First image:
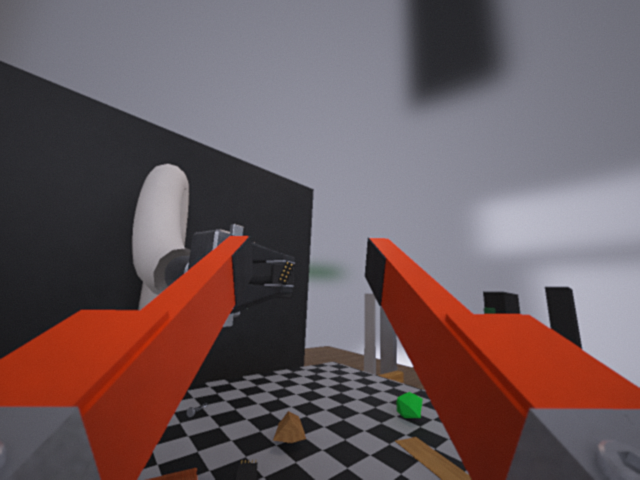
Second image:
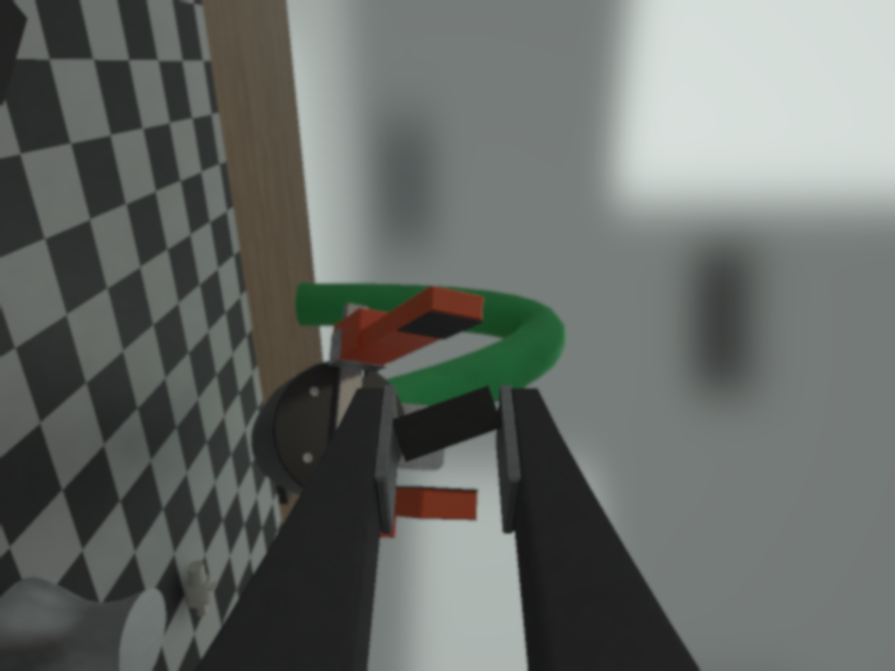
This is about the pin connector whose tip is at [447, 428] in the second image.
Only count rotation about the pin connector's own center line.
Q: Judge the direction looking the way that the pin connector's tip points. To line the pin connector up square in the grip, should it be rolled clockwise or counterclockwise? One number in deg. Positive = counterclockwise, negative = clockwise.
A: -19
